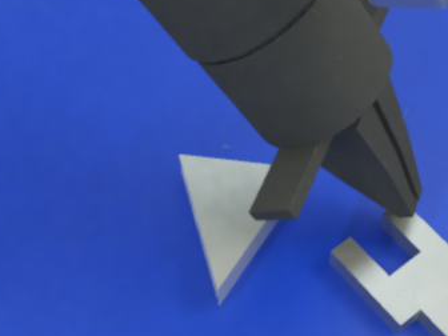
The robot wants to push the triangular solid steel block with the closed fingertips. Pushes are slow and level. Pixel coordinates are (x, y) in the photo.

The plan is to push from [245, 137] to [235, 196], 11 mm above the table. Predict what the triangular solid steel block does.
It slides along with almost no turn.
